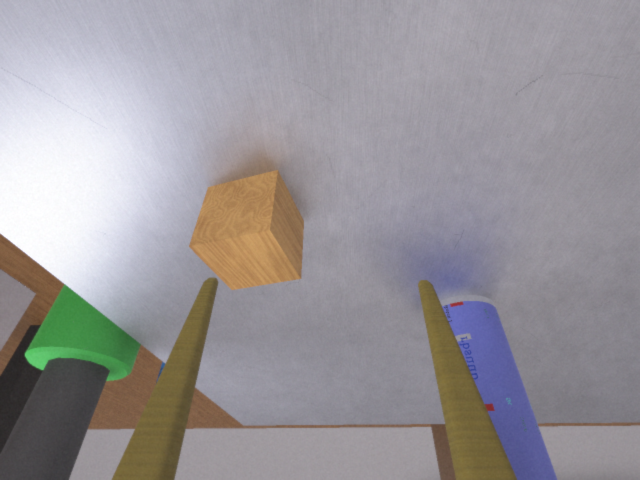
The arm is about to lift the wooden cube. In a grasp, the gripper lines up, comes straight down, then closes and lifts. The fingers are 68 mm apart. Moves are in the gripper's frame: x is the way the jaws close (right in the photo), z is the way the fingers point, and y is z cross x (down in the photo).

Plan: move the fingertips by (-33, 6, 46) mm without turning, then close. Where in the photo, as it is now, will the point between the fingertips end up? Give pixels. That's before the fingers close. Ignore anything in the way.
(244, 197)

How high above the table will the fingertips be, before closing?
20 mm

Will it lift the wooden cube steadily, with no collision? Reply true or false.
false
